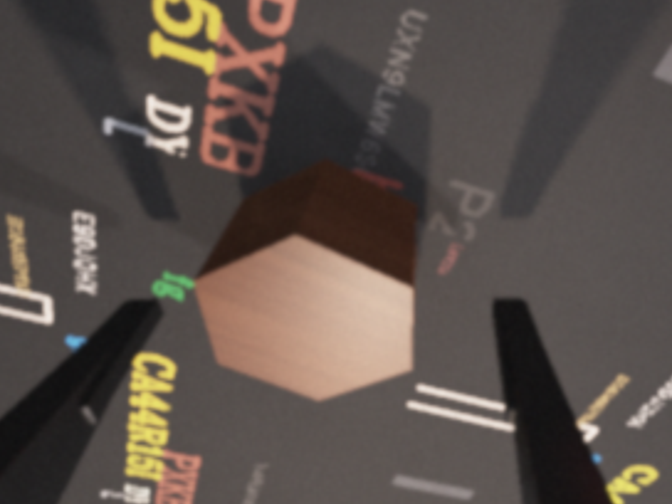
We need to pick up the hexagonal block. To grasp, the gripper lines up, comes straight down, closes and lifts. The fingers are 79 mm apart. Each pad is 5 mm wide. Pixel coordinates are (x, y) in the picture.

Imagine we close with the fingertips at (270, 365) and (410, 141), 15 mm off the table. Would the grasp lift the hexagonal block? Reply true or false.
true
